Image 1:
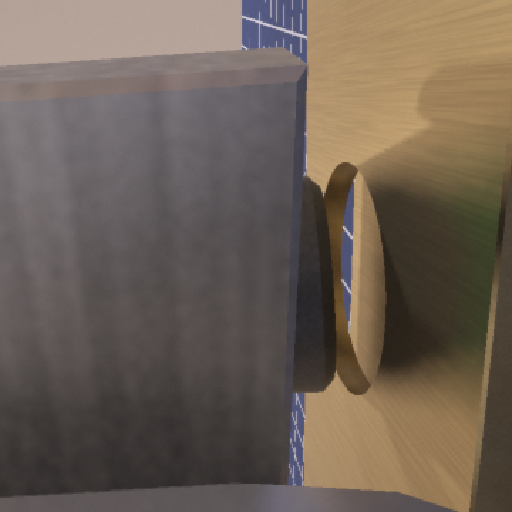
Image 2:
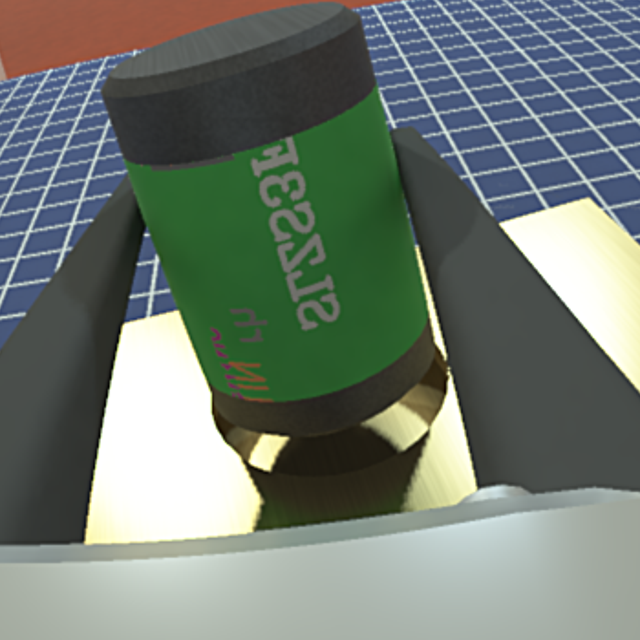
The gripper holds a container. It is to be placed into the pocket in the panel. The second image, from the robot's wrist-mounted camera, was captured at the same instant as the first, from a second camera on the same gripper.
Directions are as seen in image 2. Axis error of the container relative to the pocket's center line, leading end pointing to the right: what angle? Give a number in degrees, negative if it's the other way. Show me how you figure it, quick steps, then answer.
Leading end at (324, 370)
50 mm back along its center line: (242, 94)
If it were straight, that would be at (269, 103)
The difference has a component of 26.2 px to the left
At about 6.96 px/mm, that's 26.2 / 6.96 = 3.8 mm
Its back end leans asin(3.8 / 50) = 4° that way, so its leading end points to the right
Answer: 4
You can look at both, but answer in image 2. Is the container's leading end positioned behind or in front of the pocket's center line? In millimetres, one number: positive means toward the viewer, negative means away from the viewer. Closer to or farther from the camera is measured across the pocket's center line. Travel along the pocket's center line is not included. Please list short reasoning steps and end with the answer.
Image 2: leading end at (324, 370), pocket at (328, 383)
Image 1: leading end at (325, 283), pocket at (345, 279)
Let g be the gap along the axis, d the offset away from image 2's camera, and s the offset to the right in image 2
s ≈ -0.1 mm
In image 2 it looks 2.4 mm out along the axis: 0.73 g + 0.68 d = 2.4
In image 1 it looks 3.7 mm out along the axis: 0.96 g + 0.25 d - 0.11 s = 3.7
Solving: g = 4.1 mm, d = -0.8 mm
Answer: 0.8
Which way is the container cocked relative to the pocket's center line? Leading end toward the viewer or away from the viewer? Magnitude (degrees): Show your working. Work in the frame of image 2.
If it were straight, the container would be seen about 48° from end-on
It's seen about 57° from end-on
Its back end leans 57 - 48 = 9° away from the viewer, so its leading end points toward the viewer
Answer: 9° toward
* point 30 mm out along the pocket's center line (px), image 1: (184, 289)
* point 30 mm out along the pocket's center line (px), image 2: (299, 243)
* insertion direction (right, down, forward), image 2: [0.17, 0.86, 0.48]
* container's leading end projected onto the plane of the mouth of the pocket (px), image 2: (327, 387)
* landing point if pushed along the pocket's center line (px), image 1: (347, 281)
